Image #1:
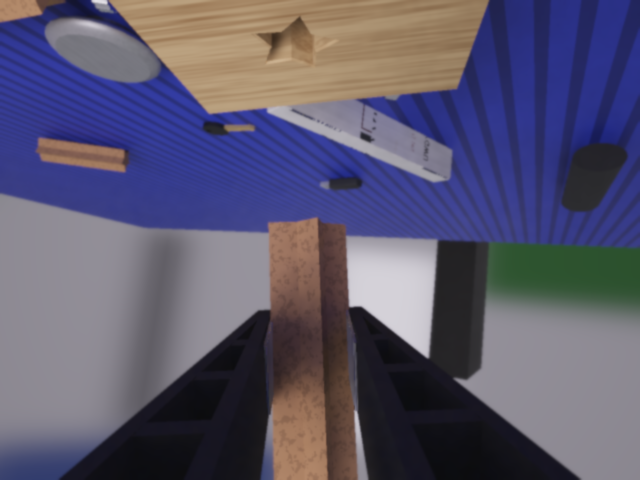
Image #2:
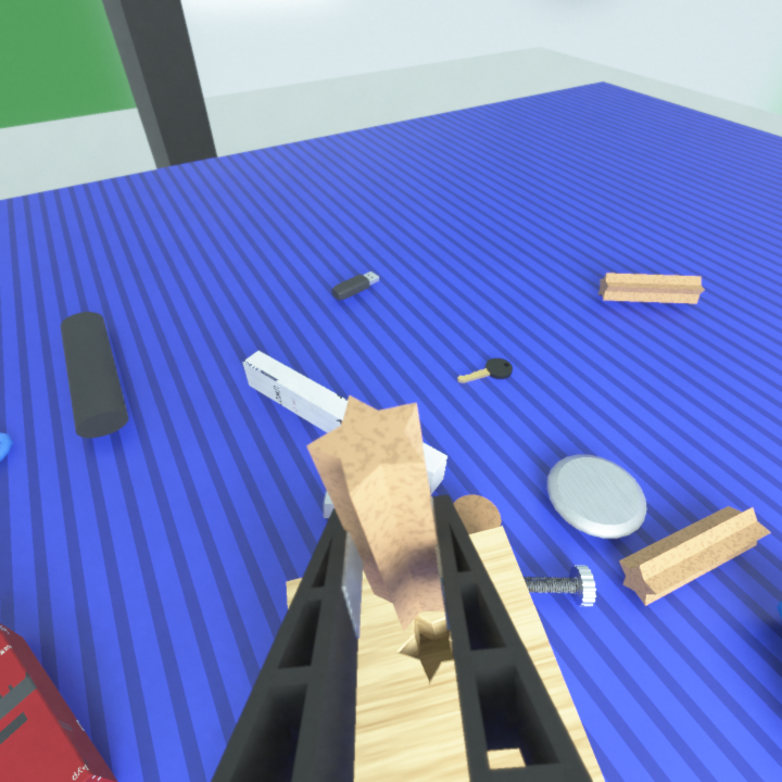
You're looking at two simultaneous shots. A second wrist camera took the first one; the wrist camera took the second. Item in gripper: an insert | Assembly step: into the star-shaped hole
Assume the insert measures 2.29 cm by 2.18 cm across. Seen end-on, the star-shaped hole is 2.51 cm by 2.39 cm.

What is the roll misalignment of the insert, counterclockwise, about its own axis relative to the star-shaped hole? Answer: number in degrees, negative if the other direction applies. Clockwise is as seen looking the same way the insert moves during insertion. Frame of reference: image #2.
-8
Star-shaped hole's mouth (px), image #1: [294, 45]
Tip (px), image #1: [304, 225]
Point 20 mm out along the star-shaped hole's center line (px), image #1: [296, 105]
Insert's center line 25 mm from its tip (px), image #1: [307, 312]
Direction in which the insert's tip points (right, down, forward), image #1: [-0.04, -0.99, 0.15]
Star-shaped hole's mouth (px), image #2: [431, 643]
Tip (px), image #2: [412, 590]
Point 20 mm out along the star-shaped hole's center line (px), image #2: [426, 627]
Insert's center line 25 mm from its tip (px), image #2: [402, 556]
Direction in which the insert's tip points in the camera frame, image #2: [0.15, 0.67, 0.73]
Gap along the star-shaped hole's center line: 57.4 mm
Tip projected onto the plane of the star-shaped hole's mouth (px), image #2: [427, 643]
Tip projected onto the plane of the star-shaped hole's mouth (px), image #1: [298, 45]
